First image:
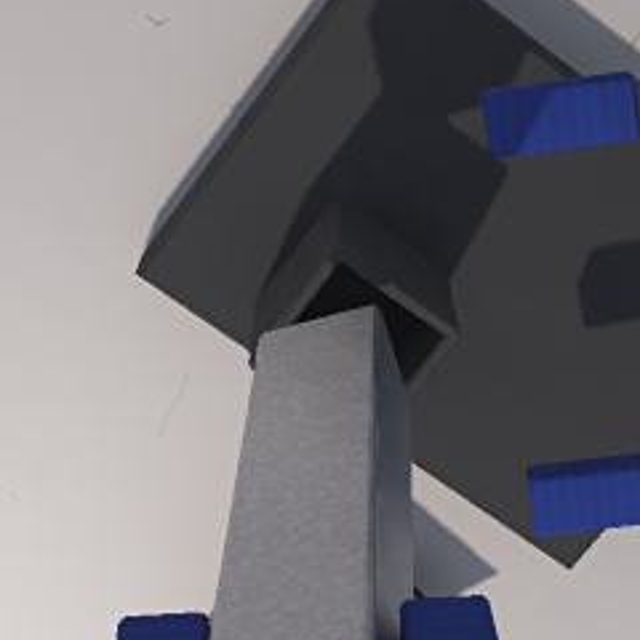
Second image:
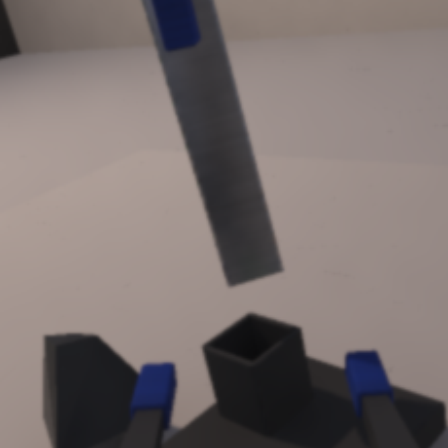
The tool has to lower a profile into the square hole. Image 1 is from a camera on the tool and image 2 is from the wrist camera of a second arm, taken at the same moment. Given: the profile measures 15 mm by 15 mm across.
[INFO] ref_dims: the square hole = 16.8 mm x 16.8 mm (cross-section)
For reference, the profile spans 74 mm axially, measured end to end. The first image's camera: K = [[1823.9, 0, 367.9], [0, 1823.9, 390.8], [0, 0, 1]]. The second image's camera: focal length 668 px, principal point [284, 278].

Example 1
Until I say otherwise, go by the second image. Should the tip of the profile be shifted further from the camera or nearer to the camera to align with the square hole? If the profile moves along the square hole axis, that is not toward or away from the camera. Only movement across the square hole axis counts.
nearer

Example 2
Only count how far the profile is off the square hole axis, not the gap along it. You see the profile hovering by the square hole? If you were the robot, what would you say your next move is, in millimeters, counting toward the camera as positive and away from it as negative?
+1.7 mm

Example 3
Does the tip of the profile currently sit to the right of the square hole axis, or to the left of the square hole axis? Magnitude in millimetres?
right, 4.1 mm

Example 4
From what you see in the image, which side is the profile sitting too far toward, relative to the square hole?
The right

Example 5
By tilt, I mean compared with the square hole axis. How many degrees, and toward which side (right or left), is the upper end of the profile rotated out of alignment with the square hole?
3.5° to the left

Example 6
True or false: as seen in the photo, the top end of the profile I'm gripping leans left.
True

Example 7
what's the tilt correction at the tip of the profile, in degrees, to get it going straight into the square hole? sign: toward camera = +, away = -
-2.9°

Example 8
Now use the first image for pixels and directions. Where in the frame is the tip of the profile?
[335, 375]

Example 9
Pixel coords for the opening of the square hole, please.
[354, 349]

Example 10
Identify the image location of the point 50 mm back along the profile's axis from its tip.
[319, 595]

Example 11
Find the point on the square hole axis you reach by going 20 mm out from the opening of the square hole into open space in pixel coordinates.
[357, 406]

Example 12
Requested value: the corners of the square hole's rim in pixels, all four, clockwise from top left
[340, 262], [445, 336], [367, 433], [263, 362]

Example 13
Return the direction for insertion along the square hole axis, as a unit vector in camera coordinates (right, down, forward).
[-0.02, -0.36, 0.93]

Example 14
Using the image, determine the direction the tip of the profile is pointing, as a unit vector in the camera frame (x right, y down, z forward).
[0.01, -0.42, 0.91]

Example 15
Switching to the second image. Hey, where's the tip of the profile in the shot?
[252, 269]

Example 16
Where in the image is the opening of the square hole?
[251, 336]

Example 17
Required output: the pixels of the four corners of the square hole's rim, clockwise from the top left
[208, 344], [250, 315], [294, 328], [252, 360]

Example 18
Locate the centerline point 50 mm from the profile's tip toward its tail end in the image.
[198, 77]

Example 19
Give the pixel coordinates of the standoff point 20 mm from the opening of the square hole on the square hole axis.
[236, 271]

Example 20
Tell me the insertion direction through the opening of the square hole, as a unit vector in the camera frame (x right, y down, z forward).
[0.17, 0.88, 0.45]

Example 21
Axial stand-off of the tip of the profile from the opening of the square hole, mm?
19.0 mm

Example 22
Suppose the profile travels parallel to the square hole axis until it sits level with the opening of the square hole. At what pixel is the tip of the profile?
[265, 330]

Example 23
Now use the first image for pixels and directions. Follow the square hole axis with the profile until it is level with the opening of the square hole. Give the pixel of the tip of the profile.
[334, 323]

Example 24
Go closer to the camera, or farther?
Farther.

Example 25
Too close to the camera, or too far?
Too close.
